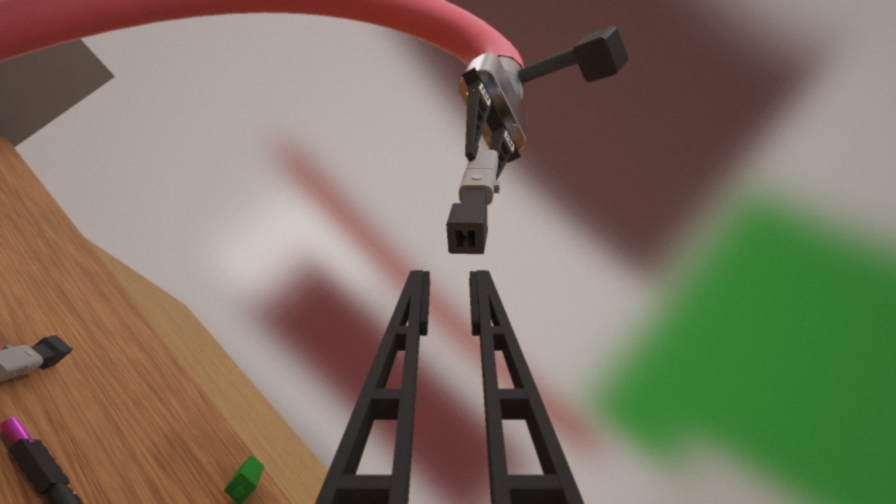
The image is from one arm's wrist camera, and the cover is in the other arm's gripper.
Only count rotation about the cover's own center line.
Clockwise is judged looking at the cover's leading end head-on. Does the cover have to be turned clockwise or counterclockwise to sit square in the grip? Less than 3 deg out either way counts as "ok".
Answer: Counterclockwise
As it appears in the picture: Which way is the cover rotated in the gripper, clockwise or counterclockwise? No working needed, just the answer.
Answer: Clockwise
